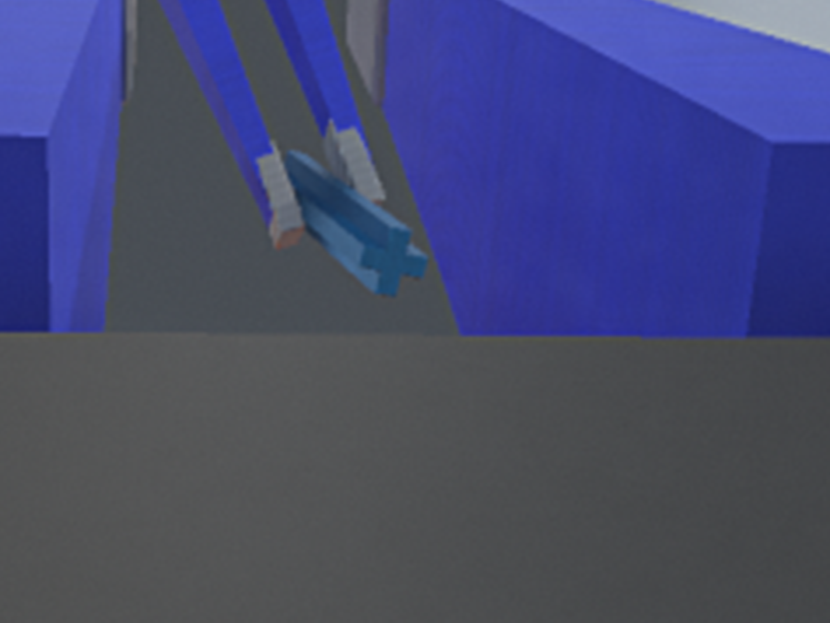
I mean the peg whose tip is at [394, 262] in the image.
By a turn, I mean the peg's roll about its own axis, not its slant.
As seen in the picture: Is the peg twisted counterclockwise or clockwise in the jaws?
clockwise
